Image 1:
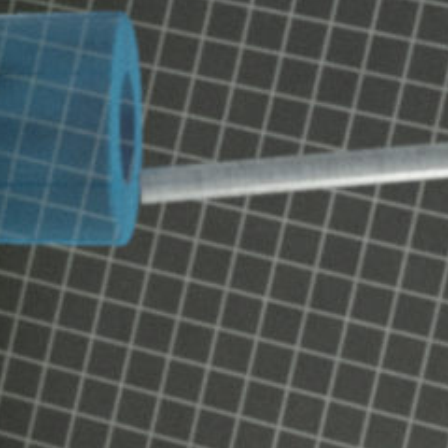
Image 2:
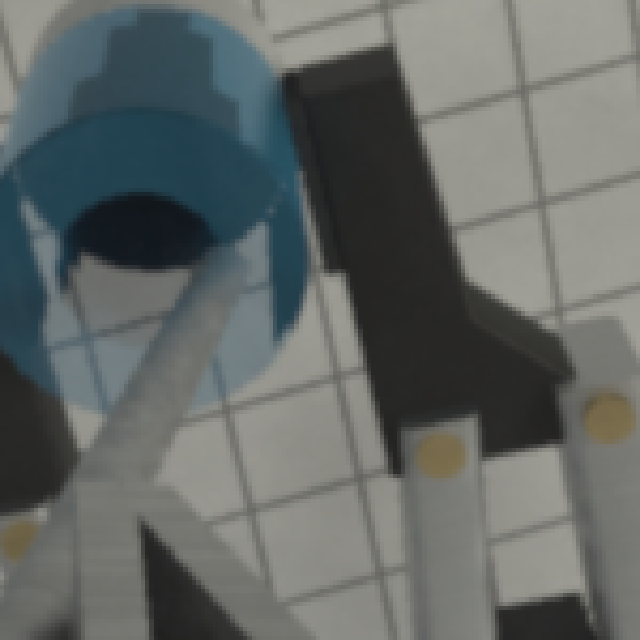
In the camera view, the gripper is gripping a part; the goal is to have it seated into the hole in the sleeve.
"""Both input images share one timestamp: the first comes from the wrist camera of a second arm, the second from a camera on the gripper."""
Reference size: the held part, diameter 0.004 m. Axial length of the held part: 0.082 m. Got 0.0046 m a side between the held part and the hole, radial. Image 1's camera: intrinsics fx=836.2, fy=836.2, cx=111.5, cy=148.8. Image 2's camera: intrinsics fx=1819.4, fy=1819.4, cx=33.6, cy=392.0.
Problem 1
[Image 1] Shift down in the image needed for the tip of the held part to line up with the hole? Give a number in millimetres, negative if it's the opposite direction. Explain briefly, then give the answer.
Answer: Tip at (139,186), hole at (127,128)
Gap along the axis ≈ 1.5 mm
Pushed straight in, it lands at (126,186)
Its miss has a component of 57.6 px down in the image
Scale that way ≈ 8.7 px/mm
Offset = 57.6 / 8.7 = 6.6 mm
Final answer: -6.6
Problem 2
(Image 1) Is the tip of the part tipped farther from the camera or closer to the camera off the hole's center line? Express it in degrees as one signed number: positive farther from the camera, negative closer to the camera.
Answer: -11
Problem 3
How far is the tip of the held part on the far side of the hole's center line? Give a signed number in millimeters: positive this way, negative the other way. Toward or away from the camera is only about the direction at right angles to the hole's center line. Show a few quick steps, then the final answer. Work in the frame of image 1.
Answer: Image 1: tip at (139,186), hole at (127,128)
Image 2: tip at (224,270), hole at (139,271)
Let g be the gap along the axis, d the offset away from image 1's camera, and s the offset downward in image 1
s ≈ 6.6 mm
In image 1 it looks 1.4 mm out along the axis: 0.99 g + 0.14 d = 1.4
In image 2 it looks -0.6 mm out along the axis: 0.39 g - 0.87 d - 0.3 s = -0.6
Solving: g = 1.5 mm, d = -0.9 mm
Final answer: -0.9
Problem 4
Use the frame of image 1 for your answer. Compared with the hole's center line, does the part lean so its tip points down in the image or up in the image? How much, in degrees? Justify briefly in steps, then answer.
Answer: Tip at (139,186)
30 mm back along its center line: (399,164)
If it were straight, that would be at (414,188)
The difference has a component of 23.3 px up in the image
At about 8.95 px/mm, that's 23.3 / 8.95 = 2.6 mm
Its back end leans asin(2.6 / 30) = 5° that way, so its tip points down in the image
Final answer: Down, 5 degrees
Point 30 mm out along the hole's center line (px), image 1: (398,127)
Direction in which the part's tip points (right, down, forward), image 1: [-1.00, 0.08, -0.03]
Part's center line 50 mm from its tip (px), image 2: (108,488)
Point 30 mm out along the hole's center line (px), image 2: (123,451)
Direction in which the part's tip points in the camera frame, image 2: [0.22, -0.29, 0.93]
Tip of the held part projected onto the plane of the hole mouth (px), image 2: (224,262)
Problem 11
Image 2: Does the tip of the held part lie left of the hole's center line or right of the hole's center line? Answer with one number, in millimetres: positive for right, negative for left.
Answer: 6.6
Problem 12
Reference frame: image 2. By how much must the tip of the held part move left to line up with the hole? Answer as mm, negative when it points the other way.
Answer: 6.6
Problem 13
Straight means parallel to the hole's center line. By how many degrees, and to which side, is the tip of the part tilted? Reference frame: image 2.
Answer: 8° to the right
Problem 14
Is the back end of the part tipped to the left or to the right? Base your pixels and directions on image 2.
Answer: left
